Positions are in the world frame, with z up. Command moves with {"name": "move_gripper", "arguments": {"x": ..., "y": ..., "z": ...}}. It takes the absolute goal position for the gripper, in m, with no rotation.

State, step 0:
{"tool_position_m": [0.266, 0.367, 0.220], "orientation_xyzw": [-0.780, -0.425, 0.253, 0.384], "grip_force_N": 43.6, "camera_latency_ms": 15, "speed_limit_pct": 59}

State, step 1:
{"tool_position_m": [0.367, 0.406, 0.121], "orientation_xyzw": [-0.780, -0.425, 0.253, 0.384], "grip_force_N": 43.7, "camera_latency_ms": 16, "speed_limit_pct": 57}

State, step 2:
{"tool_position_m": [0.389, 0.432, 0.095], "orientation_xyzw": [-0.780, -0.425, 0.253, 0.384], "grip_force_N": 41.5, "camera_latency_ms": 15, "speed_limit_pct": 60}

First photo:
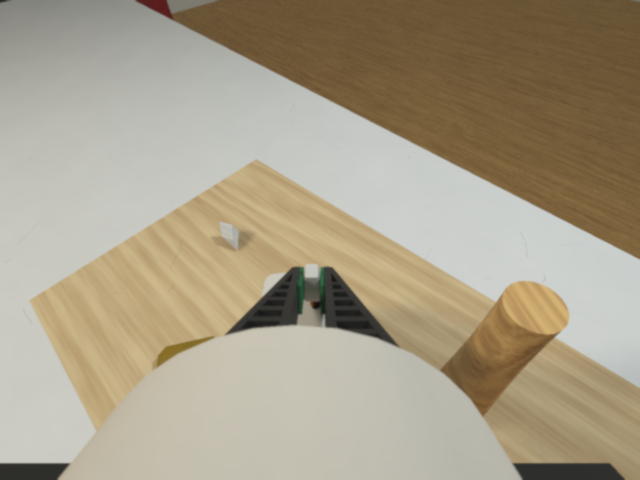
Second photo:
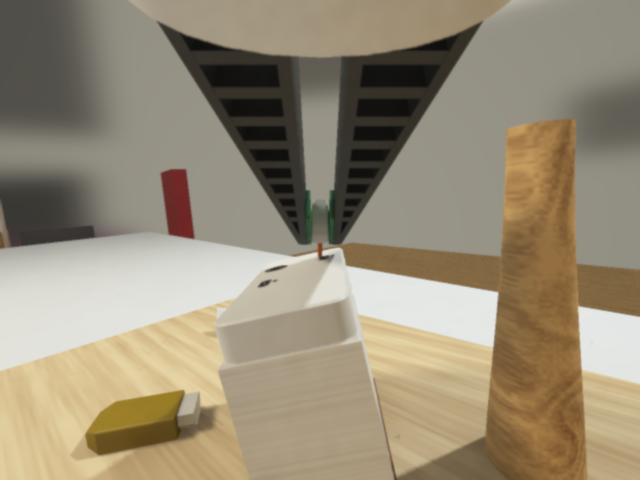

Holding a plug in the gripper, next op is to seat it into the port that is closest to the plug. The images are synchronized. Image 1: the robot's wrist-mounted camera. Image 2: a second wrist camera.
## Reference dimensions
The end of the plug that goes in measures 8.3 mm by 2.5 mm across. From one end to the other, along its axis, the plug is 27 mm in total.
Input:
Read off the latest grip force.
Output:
41.5 N
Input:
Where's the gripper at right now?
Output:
[0.389, 0.432, 0.095]
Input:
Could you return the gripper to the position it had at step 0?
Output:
{"name": "move_gripper", "arguments": {"x": 0.266, "y": 0.367, "z": 0.220}}
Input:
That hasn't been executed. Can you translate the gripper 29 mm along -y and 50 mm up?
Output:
{"name": "move_gripper", "arguments": {"x": 0.389, "y": 0.403, "z": 0.145}}
